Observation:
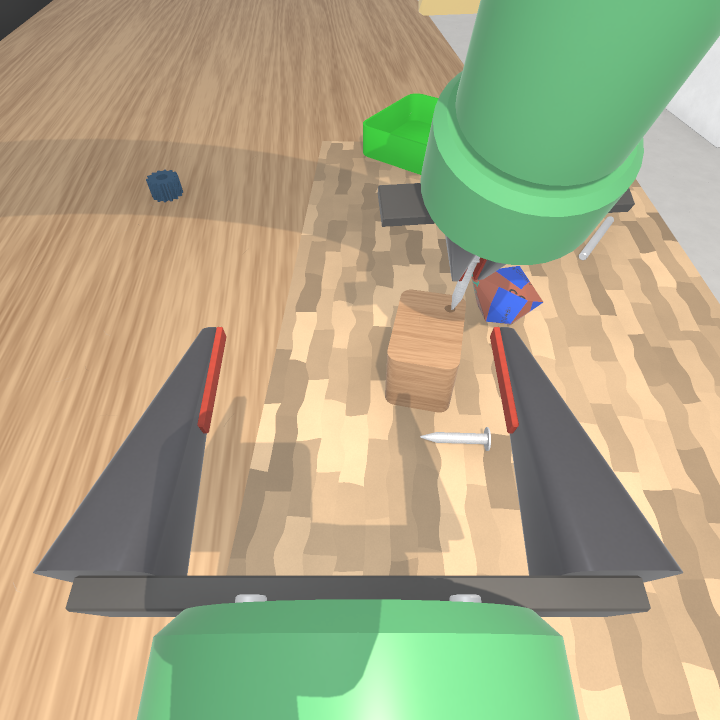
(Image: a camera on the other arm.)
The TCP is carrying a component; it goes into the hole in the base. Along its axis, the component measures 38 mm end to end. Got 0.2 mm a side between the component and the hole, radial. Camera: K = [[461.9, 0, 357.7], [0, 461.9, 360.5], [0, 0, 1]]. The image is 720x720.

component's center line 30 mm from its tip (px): (469, 266)
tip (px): (452, 309)
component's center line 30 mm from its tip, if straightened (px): (460, 268)

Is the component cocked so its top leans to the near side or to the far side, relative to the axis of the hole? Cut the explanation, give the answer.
far side

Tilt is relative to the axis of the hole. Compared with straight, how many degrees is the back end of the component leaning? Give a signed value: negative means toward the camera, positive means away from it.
+8°
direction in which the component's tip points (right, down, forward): [-0.18, 0.71, 0.68]

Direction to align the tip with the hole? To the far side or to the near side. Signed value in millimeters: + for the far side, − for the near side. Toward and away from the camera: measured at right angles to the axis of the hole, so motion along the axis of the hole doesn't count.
4.2

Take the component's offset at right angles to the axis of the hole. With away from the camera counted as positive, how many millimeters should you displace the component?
4.2 mm
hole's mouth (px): (450, 308)
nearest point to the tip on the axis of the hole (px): (450, 304)
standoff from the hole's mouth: 3.4 mm

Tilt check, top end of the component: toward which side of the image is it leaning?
Right

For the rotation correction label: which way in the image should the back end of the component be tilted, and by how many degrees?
Left, 9°
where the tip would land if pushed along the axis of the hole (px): (451, 313)
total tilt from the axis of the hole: 12 deg
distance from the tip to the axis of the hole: 4.4 mm
